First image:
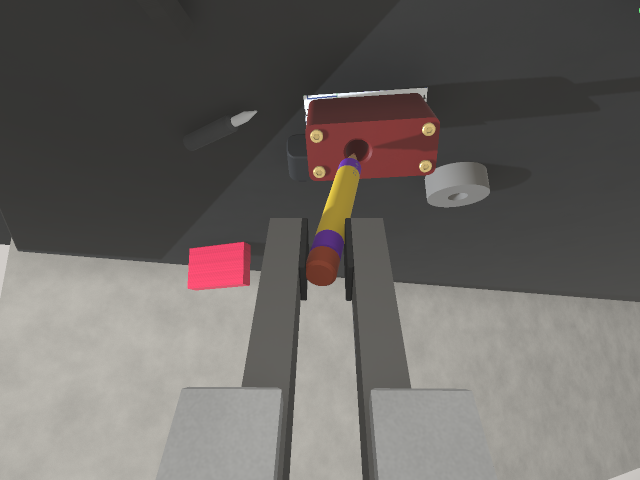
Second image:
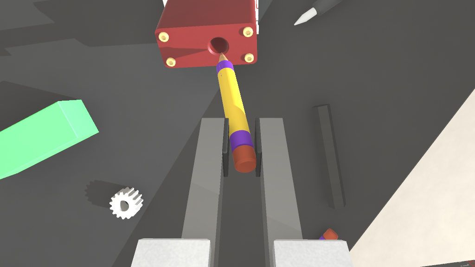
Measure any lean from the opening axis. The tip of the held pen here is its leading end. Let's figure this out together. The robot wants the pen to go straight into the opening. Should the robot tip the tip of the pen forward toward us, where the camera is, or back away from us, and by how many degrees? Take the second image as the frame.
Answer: Forward toward us, 2.3 degrees.
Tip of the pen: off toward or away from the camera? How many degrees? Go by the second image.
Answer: Away, 2.3°
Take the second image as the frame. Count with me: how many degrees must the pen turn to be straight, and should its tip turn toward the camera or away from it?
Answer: 2.3 degrees, toward the camera.
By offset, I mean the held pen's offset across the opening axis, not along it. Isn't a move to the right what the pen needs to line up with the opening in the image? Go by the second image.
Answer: No
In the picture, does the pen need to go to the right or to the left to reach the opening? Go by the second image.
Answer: It needs to go to the left.
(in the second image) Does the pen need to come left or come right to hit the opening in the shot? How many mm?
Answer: Left, 2.5 mm
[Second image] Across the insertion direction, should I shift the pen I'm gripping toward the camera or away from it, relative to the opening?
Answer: I should shift it toward the camera.
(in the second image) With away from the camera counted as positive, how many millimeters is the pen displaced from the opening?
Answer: 0.8 mm
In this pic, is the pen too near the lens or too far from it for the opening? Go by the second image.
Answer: Too far
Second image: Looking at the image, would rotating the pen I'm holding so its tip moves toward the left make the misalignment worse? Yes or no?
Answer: Yes
